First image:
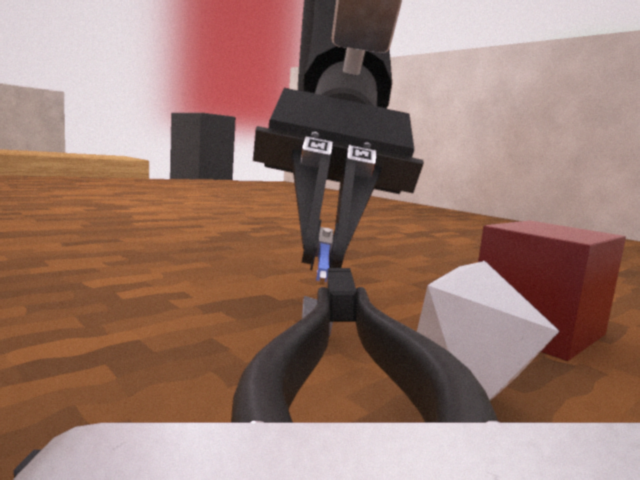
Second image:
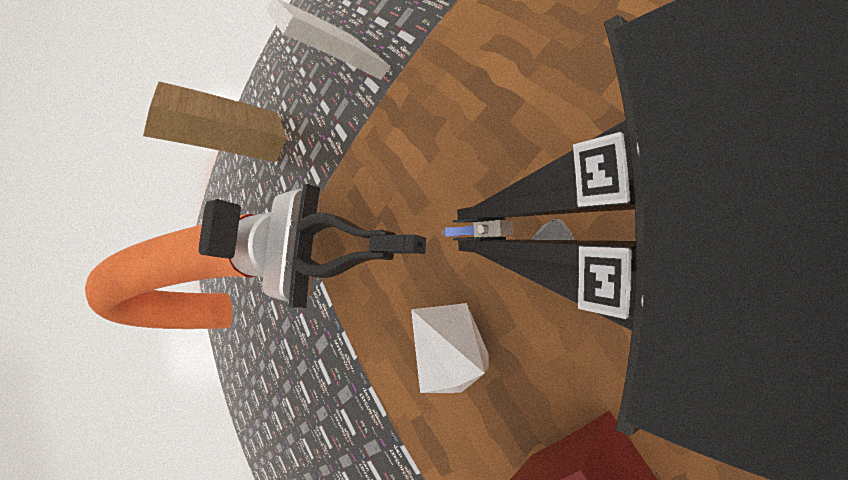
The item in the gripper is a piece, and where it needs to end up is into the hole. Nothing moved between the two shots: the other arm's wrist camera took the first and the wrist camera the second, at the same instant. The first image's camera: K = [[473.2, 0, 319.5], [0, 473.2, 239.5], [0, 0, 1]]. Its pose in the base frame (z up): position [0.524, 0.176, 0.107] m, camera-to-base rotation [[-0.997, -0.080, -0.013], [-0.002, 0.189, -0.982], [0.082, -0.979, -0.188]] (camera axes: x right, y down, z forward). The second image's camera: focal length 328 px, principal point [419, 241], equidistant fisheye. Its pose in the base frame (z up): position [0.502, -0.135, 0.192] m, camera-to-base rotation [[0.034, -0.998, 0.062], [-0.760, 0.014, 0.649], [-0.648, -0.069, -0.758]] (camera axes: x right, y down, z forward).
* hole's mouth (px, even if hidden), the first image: [338, 280]
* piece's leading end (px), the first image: [322, 281]
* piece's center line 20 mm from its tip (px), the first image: [323, 259]
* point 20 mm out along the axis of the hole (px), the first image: [337, 269]
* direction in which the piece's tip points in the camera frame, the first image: [-0.04, 0.46, -0.89]
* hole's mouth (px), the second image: [420, 244]
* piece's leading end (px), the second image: [444, 232]
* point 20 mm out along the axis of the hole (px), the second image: [449, 243]
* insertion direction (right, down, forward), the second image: [-0.78, 0.01, 0.63]
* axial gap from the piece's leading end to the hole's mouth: 13.4 mm
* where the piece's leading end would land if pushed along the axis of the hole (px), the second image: [425, 233]
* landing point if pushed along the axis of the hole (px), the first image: [322, 289]
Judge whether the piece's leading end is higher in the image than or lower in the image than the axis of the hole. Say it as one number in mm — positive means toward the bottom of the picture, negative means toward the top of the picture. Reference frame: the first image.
3.8
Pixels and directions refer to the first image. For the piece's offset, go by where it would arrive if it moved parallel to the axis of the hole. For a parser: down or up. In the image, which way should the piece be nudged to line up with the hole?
up
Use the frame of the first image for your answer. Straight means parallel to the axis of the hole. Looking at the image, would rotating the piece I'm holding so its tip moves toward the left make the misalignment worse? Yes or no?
Yes
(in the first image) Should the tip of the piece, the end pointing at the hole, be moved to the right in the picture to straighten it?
Yes
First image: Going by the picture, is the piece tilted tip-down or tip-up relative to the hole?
tip-down
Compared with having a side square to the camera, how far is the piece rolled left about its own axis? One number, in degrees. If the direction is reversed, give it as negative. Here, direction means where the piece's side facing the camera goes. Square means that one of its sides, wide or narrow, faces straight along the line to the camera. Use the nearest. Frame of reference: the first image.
-8
